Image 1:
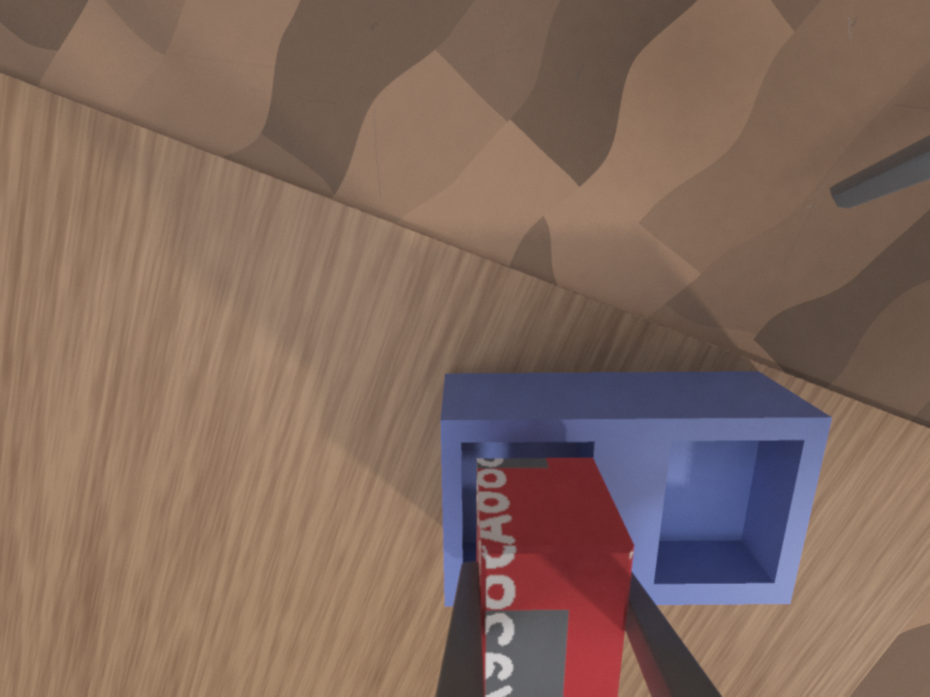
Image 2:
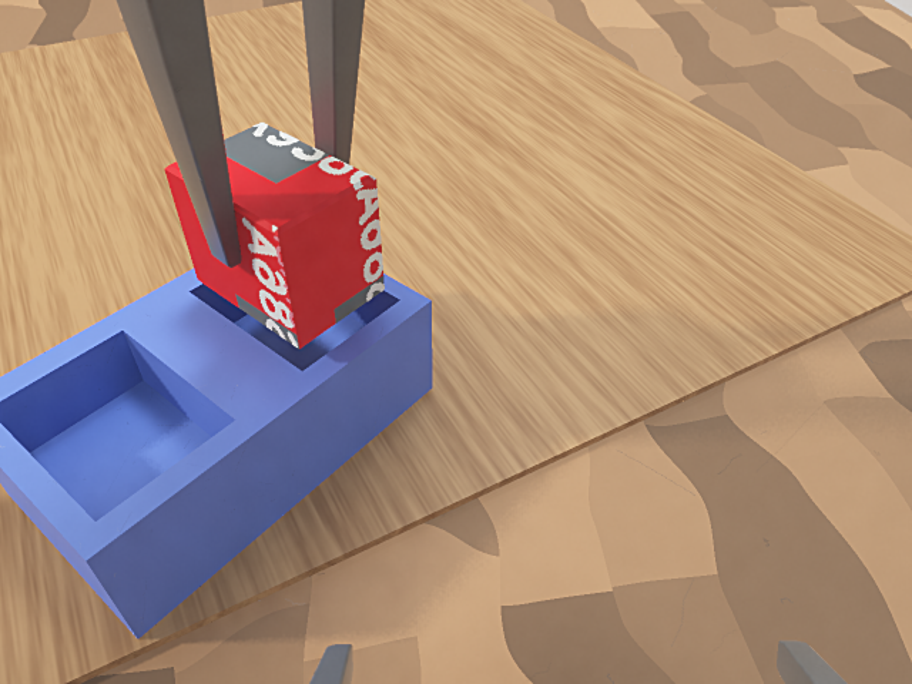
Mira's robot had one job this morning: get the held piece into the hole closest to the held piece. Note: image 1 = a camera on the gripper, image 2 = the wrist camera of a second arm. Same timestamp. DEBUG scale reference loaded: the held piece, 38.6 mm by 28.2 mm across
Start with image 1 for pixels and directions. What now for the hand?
It's lined up and straight, so guide it straight in.
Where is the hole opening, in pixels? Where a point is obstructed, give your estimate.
(525, 517)
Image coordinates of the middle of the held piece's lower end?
(531, 523)
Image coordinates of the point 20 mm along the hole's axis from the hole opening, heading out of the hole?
(535, 571)
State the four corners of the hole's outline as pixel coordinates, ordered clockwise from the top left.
(461, 442), (594, 441), (583, 584), (462, 585)
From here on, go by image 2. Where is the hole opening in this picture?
(294, 295)
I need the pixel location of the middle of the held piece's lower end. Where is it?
(291, 287)
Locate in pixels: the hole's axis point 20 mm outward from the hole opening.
(282, 232)
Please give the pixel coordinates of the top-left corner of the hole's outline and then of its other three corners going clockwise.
(188, 291), (287, 234), (400, 300), (302, 371)
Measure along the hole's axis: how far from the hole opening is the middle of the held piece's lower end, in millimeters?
4.1 mm
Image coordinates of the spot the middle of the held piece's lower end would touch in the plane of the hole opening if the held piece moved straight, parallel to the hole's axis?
(293, 299)
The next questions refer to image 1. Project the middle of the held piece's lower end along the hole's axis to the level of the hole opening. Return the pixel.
(529, 513)
